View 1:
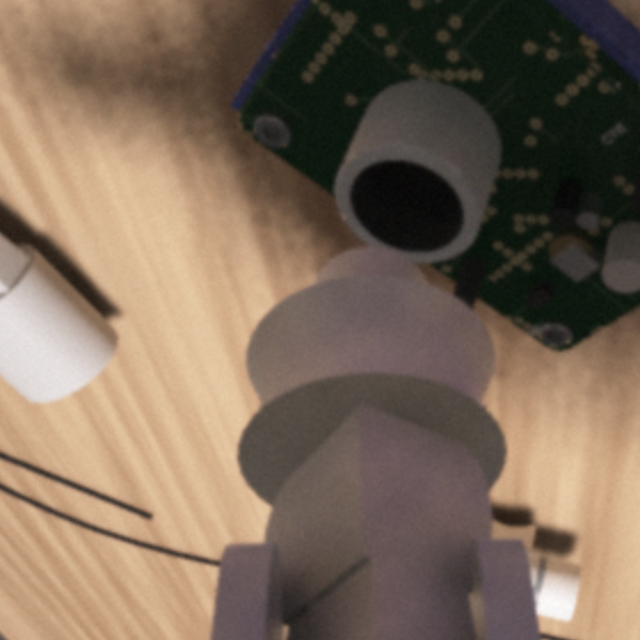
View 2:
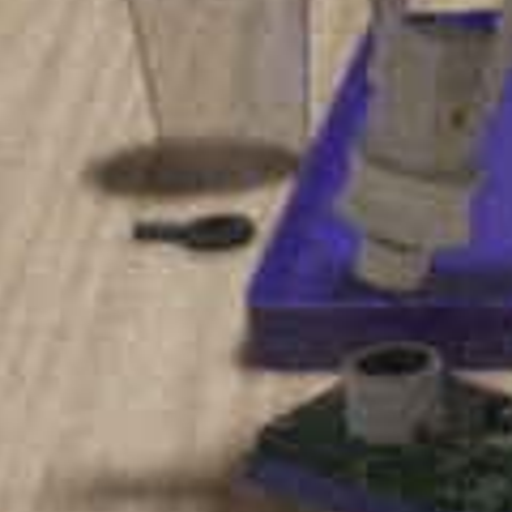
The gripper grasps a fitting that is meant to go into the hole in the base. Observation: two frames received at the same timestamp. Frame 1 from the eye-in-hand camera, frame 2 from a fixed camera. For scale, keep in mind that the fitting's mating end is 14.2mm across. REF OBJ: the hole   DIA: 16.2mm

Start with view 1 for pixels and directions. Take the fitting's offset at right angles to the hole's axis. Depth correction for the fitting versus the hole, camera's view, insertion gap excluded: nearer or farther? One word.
farther

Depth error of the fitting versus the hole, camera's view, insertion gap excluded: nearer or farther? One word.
nearer

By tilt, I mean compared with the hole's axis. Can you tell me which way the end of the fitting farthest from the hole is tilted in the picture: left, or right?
Right

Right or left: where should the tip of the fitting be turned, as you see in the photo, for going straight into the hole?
right

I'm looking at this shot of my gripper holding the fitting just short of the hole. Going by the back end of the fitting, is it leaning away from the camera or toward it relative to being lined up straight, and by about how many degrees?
Toward the camera, 7.7°

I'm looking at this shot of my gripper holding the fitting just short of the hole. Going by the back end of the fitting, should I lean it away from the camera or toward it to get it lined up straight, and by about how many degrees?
Away from the camera, 7.7°

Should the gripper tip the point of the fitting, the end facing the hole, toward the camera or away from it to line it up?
Toward the camera
